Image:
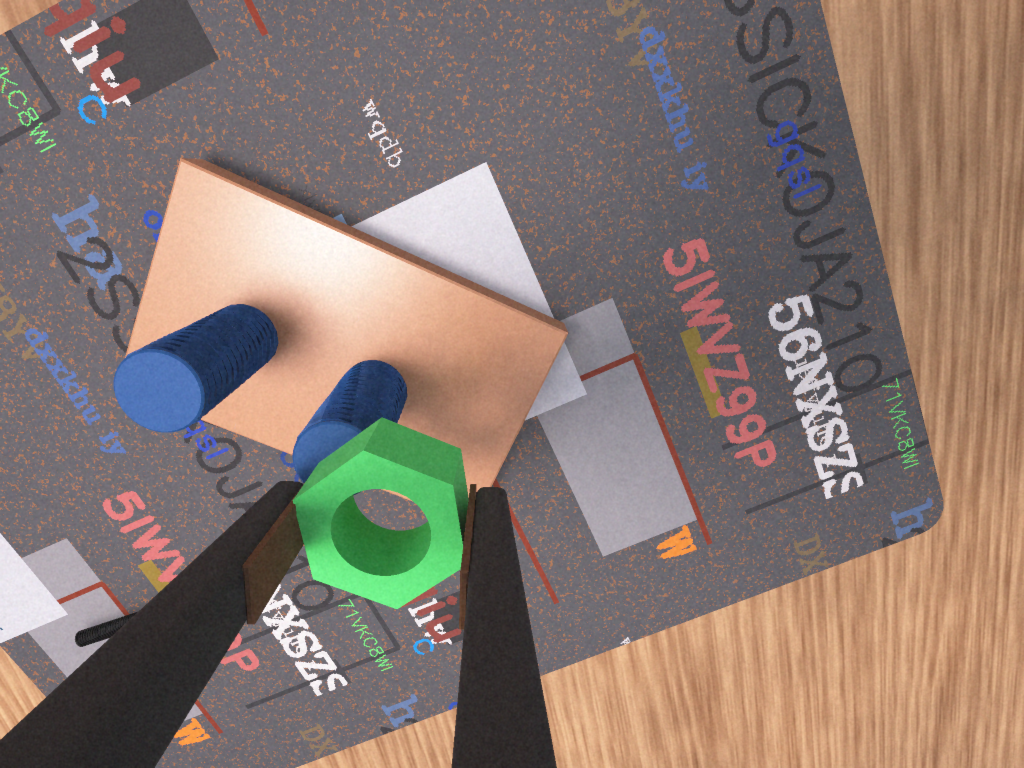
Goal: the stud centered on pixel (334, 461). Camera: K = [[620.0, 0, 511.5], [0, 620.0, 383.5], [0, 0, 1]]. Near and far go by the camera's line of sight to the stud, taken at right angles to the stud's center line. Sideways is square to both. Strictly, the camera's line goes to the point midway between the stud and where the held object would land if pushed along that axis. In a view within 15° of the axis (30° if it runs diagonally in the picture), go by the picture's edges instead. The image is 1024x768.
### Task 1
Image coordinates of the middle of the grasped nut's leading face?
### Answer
(397, 491)
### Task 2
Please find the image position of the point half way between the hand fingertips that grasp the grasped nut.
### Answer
(392, 504)
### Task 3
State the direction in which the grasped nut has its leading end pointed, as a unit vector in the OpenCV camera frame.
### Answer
[0.02, -0.33, 0.94]
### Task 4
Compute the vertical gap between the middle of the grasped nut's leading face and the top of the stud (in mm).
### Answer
2.1
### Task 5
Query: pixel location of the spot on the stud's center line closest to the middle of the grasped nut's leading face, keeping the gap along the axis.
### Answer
(332, 465)
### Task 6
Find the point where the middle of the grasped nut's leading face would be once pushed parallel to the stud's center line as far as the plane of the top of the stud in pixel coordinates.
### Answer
(398, 487)
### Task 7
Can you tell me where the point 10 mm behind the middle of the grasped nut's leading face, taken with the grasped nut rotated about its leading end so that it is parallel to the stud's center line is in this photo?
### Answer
(389, 514)
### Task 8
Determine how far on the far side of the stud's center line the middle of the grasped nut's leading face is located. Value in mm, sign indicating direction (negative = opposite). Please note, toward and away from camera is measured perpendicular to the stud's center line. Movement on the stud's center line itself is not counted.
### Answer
0.4
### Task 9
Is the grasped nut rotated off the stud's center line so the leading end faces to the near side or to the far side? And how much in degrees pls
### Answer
1.4° to the near side
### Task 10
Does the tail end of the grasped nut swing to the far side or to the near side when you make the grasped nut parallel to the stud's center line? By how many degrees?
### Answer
1.4° to the near side
